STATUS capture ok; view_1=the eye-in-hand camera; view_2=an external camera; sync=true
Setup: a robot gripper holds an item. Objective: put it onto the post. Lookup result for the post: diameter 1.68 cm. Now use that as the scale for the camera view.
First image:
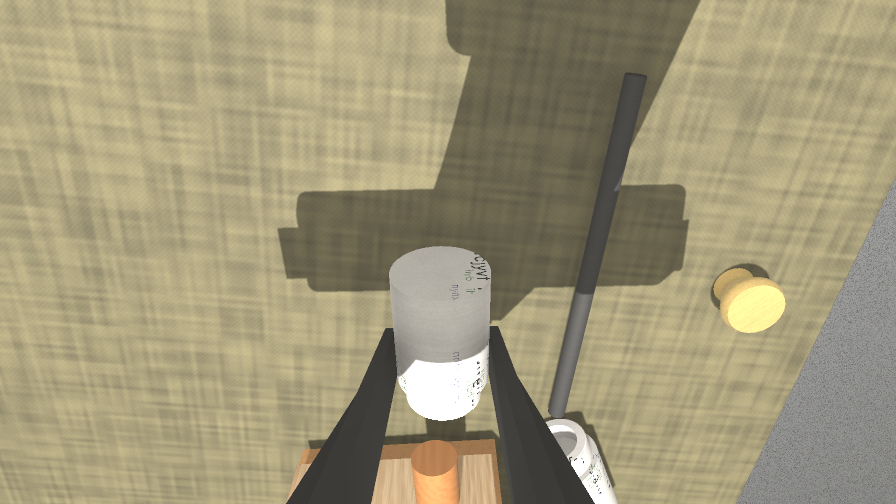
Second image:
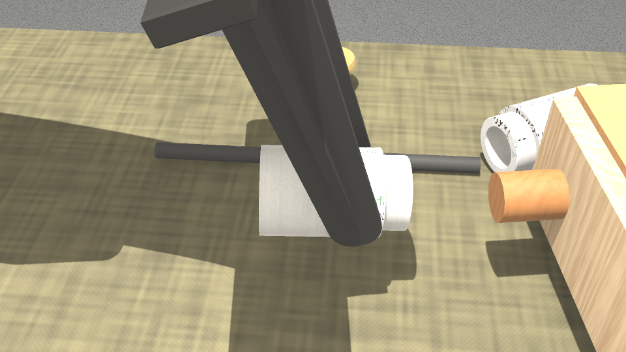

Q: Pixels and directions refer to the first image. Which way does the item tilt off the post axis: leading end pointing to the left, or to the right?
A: left

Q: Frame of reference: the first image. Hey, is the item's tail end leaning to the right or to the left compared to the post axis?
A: right

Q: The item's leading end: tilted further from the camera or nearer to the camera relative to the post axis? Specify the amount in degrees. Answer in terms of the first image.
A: 4° further

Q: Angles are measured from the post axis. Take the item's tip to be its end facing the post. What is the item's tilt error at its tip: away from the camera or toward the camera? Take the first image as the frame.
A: The tip is off by 4° away from the camera.

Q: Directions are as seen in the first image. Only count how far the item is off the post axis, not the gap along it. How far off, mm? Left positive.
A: -5.5 mm
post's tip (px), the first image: (433, 457)
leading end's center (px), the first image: (443, 392)
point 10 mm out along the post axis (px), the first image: (431, 437)
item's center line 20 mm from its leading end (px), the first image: (442, 346)
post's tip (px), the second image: (496, 197)
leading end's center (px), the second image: (405, 193)
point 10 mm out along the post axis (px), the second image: (466, 199)
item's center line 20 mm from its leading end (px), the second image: (346, 191)
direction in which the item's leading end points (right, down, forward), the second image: [1.00, 0.02, 0.05]
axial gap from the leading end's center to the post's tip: 29.2 mm
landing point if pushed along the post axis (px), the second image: (491, 188)
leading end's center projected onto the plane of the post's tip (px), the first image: (448, 454)

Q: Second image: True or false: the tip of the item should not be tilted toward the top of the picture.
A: False

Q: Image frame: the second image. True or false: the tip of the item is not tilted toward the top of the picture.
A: True
